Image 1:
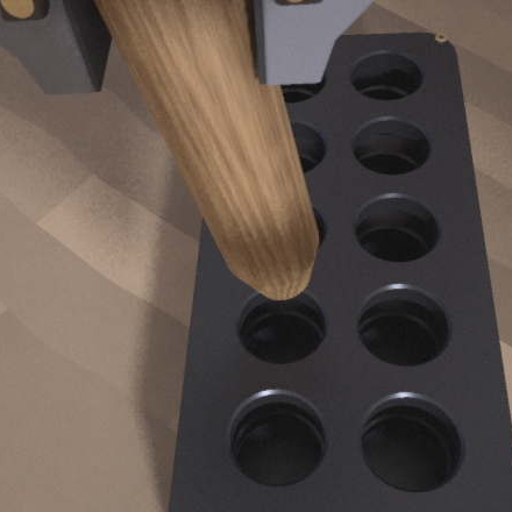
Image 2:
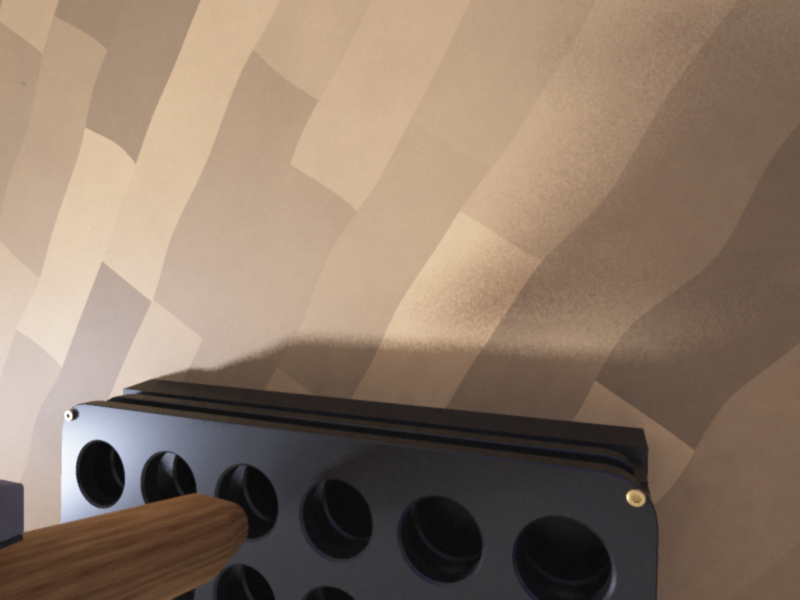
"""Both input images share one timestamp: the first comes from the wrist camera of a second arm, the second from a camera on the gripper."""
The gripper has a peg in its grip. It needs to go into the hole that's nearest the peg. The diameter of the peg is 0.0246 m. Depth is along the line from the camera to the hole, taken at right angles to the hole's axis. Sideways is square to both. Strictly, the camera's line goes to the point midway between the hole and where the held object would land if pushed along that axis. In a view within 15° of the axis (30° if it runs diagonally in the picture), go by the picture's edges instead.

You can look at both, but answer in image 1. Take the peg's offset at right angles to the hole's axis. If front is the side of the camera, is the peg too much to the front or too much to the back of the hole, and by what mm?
Too much to the back, 5 mm.
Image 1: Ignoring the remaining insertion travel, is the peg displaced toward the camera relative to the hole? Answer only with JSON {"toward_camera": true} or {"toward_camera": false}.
{"toward_camera": false}
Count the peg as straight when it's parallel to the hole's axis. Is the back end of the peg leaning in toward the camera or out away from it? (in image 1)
away
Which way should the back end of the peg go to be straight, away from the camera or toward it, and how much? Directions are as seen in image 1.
Toward the camera, 2 degrees.
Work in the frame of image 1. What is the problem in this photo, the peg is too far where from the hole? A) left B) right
B
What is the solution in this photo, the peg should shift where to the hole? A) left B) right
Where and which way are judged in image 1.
A
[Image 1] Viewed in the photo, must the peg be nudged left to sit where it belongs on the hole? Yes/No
Yes
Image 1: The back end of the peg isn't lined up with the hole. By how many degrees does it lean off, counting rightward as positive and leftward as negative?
-11°
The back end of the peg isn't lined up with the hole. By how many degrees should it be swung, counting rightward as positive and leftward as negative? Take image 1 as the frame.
+11°
